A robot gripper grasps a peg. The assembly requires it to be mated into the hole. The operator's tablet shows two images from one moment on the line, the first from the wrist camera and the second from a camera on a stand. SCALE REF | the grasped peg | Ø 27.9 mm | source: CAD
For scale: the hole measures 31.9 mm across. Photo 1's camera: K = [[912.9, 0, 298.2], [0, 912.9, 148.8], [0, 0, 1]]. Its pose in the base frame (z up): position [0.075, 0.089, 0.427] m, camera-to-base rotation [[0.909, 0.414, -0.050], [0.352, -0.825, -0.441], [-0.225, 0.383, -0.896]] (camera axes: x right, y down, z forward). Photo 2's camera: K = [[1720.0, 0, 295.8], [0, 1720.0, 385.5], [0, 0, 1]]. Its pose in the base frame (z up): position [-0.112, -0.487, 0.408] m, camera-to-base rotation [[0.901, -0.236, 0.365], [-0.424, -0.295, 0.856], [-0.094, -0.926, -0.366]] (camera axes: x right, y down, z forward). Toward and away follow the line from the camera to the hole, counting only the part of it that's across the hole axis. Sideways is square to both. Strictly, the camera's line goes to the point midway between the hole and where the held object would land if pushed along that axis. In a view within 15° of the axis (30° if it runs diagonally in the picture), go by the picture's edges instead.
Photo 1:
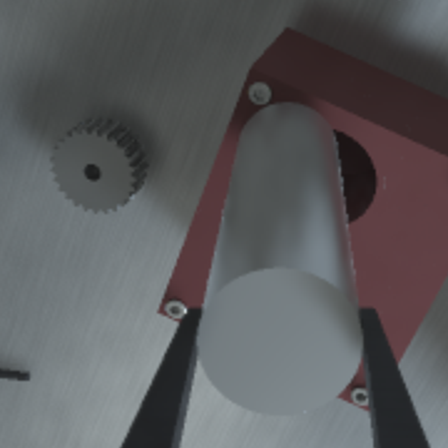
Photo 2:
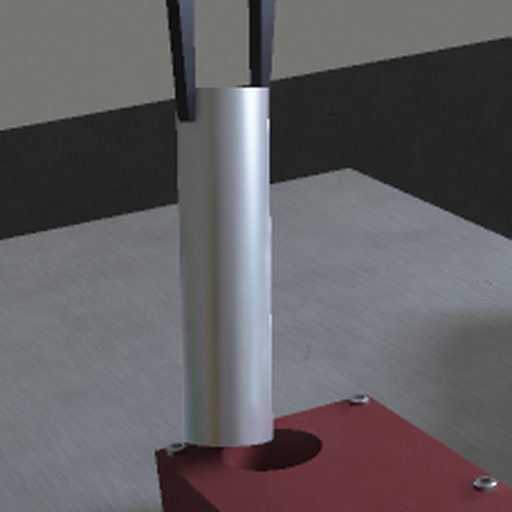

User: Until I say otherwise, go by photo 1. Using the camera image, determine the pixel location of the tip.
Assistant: (287, 150)
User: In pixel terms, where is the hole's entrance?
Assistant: (321, 178)
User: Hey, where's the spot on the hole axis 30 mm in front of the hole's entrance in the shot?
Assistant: (298, 226)
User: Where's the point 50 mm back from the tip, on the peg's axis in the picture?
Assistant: (284, 217)
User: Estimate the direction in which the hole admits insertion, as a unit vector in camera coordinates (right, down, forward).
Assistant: [0.22, -0.38, 0.90]
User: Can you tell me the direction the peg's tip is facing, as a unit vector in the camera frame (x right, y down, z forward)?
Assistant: [0.00, -0.30, 0.95]
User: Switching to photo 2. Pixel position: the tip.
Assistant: (227, 438)
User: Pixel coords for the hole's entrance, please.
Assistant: (271, 449)
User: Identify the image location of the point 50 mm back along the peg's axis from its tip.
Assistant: (225, 278)
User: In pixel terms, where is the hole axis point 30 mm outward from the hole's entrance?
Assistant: (262, 359)
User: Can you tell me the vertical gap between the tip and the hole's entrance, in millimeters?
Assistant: 5 mm
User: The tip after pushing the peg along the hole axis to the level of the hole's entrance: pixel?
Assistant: (229, 452)
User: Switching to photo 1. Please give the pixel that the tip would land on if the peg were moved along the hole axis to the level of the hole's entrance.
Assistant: (291, 144)
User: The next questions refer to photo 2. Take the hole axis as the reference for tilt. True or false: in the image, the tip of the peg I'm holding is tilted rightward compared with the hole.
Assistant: False
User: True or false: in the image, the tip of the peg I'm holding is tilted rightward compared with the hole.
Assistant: False
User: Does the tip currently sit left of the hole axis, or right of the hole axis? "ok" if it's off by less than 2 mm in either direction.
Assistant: Left
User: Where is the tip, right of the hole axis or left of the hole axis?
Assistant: Left
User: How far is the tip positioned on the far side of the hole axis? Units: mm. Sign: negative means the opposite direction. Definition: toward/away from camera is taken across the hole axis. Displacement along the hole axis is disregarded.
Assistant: 1
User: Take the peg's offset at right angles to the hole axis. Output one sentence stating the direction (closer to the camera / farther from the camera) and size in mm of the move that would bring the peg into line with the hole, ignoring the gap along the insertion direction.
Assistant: Move it 1 mm closer to the camera.
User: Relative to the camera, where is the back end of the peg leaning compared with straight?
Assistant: Away from the camera
